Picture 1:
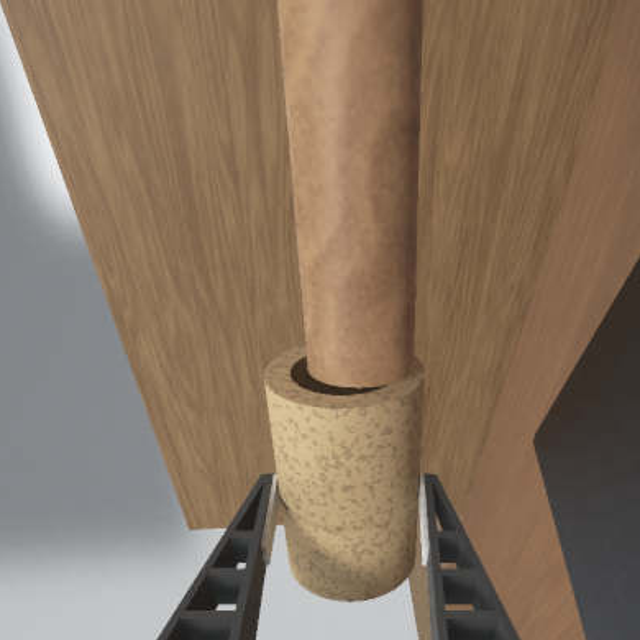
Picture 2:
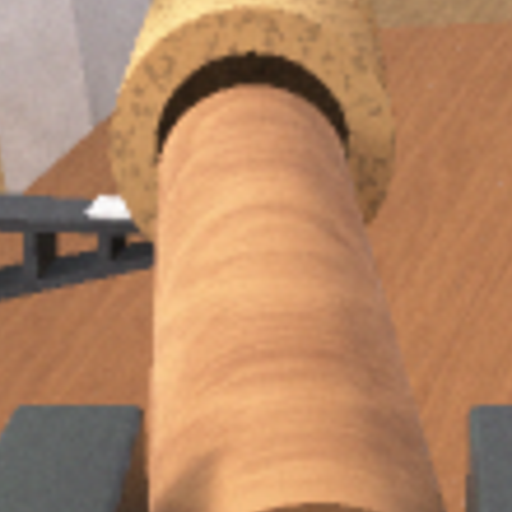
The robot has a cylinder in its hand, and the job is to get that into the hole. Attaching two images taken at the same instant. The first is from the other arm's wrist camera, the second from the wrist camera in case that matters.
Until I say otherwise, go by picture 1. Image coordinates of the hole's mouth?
x=344, y=370

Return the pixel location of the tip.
x=361, y=366

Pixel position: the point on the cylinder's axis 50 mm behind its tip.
x=351, y=30

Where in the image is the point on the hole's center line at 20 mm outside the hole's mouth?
x=340, y=261

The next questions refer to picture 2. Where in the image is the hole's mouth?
x=252, y=147

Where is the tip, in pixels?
x=253, y=177

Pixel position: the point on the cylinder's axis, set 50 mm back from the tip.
x=272, y=337

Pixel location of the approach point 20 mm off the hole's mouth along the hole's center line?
x=247, y=201

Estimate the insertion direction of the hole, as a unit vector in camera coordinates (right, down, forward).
[-0.04, -0.36, 0.93]

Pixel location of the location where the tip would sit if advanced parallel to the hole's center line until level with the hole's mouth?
x=253, y=175

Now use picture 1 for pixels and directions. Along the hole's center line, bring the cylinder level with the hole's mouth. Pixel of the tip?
x=361, y=369

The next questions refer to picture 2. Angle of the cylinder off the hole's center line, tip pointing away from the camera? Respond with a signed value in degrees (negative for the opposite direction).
1

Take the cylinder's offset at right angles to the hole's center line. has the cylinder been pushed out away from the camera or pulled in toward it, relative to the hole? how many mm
pushed out away from the camera, 3 mm

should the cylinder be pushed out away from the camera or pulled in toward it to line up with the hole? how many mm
pulled in toward the camera, 3 mm

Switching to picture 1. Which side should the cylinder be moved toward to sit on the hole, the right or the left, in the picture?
left
